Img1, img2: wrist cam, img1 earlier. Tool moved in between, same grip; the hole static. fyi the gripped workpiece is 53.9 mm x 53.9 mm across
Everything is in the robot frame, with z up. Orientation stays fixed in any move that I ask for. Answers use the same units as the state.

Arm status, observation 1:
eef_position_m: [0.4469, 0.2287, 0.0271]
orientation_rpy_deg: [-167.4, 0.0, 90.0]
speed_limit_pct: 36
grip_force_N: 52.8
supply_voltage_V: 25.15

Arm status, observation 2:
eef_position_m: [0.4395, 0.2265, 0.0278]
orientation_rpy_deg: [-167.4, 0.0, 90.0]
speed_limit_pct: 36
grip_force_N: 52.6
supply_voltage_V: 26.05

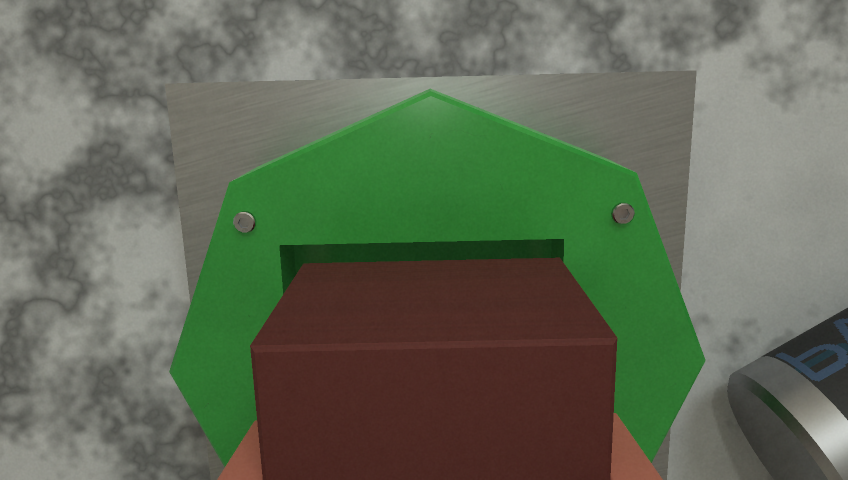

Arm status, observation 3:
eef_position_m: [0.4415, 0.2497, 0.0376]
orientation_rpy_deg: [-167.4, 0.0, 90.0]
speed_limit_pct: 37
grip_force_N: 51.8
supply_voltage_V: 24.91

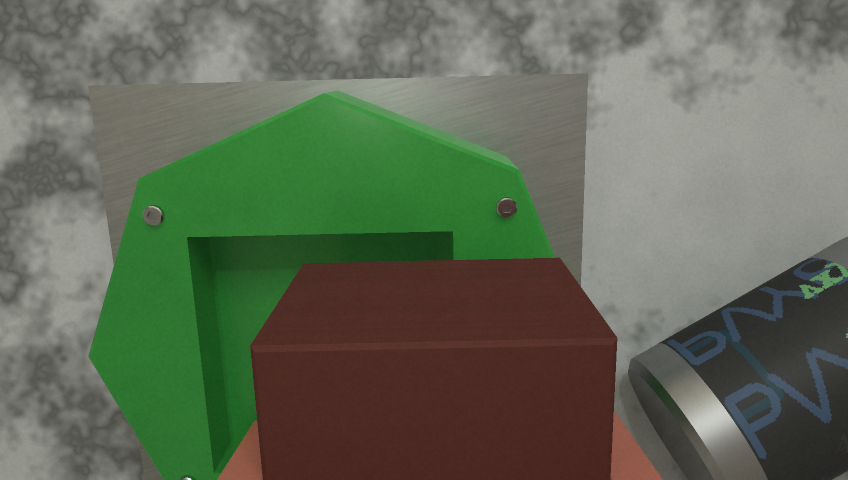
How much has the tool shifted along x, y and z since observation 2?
[0.0020, 0.0232, 0.0098]

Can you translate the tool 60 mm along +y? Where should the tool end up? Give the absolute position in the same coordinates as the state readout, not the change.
[0.4415, 0.3097, 0.0376]
